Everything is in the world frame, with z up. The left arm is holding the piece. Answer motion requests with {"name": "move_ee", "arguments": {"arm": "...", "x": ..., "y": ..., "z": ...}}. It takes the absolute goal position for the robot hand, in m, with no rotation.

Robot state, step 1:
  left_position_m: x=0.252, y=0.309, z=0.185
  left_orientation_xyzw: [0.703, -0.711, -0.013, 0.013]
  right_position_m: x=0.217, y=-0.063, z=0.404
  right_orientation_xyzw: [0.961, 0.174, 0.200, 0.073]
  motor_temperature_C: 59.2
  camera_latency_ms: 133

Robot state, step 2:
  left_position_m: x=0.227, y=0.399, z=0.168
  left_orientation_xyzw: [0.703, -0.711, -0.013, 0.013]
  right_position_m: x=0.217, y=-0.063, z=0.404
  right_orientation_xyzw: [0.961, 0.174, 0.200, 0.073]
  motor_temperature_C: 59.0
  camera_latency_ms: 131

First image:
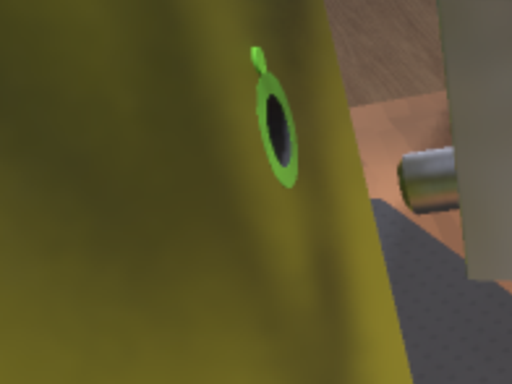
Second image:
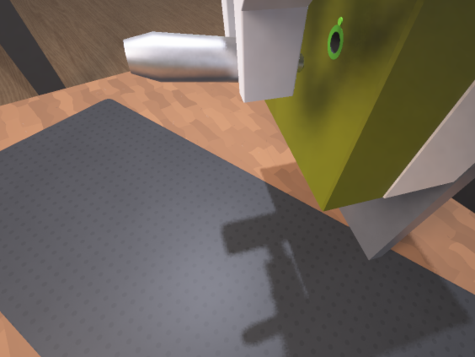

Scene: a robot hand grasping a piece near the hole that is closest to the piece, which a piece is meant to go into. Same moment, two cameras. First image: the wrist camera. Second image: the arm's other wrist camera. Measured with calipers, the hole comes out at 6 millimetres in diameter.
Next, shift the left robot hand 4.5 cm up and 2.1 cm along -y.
{"name": "move_ee", "arguments": {"arm": "left", "x": 0.227, "y": 0.378, "z": 0.213}}
